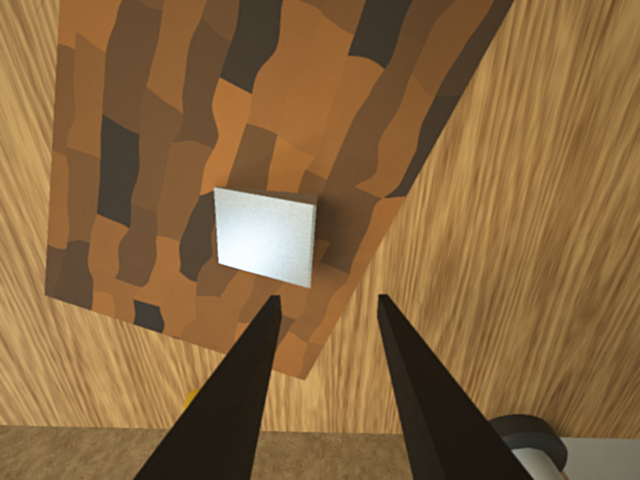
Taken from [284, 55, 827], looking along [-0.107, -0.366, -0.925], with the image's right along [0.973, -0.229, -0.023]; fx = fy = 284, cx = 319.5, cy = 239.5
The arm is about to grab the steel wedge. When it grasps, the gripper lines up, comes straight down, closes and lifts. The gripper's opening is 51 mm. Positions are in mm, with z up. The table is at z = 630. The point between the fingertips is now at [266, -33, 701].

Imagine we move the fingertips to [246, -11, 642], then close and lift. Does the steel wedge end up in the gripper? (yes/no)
no

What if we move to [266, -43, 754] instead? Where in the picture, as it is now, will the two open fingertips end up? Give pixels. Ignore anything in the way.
[268, 411] and [405, 412]

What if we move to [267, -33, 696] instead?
[284, 298] and [377, 298]

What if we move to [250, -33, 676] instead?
[263, 285] and [345, 285]

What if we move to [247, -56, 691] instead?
[264, 332] and [349, 332]

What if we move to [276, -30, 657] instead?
[304, 260] and [381, 260]

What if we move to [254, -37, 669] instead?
[272, 284] and [351, 284]

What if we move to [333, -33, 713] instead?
[415, 294] and [527, 294]

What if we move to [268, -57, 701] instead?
[296, 340] and [387, 339]
